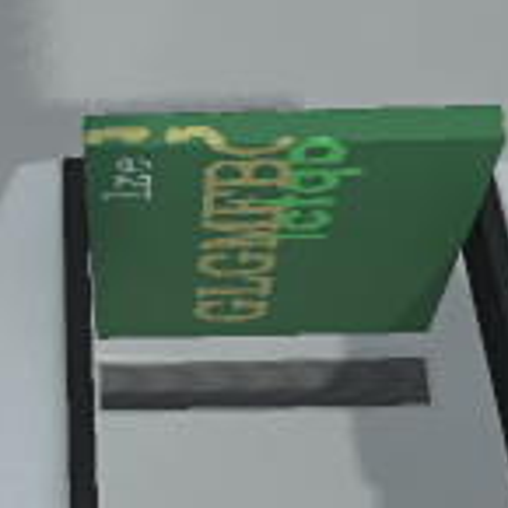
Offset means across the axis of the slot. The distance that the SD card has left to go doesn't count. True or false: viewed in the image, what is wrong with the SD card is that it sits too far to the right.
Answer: False
